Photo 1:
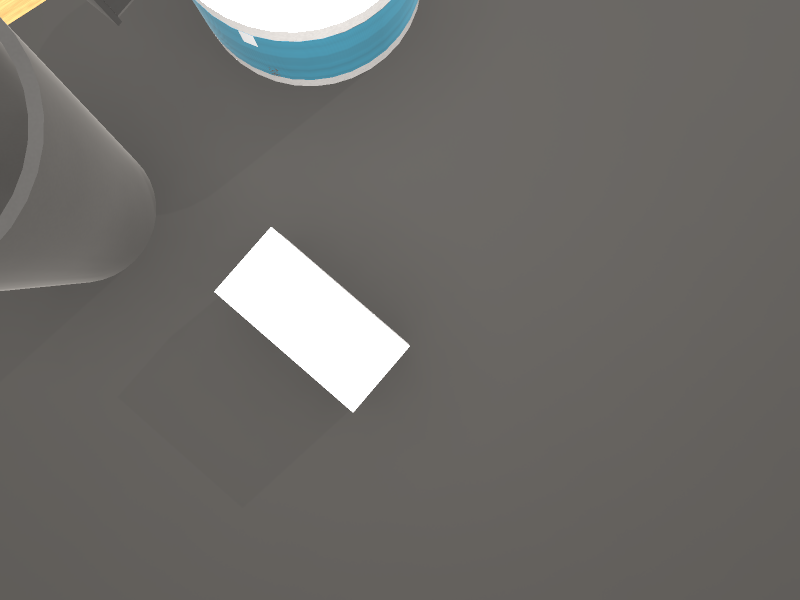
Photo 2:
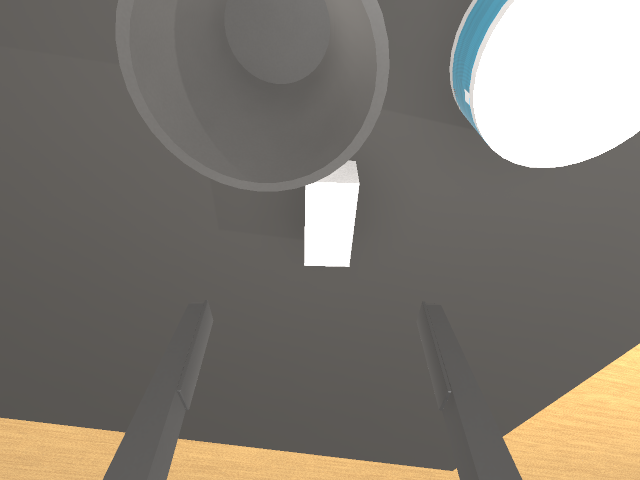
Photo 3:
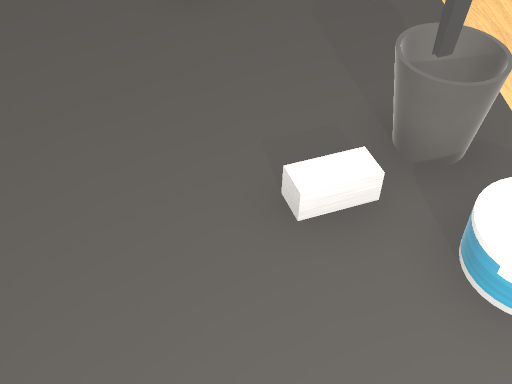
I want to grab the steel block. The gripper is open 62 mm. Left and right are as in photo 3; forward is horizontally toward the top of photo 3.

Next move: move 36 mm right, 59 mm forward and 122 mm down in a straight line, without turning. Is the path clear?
No
